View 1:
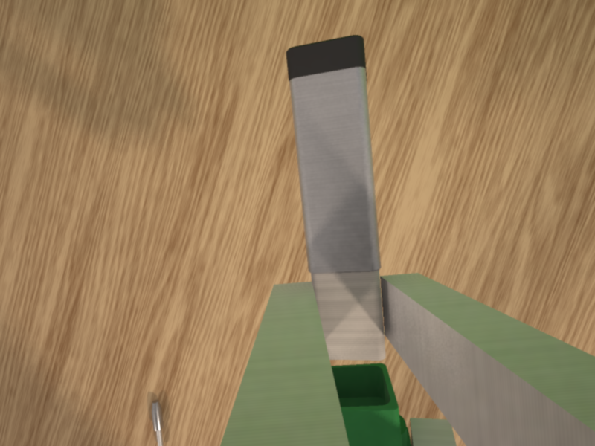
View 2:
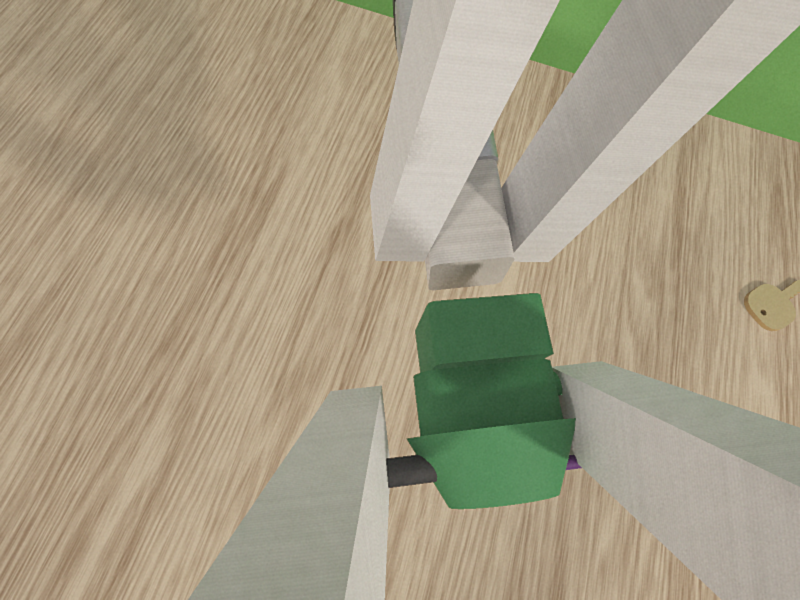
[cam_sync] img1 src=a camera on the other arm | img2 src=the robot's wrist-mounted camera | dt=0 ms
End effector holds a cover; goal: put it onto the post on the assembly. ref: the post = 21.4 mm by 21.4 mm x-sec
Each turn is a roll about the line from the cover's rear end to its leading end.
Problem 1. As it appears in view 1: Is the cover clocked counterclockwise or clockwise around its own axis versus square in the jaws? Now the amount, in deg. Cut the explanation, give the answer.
counterclockwise, 6.8 degrees
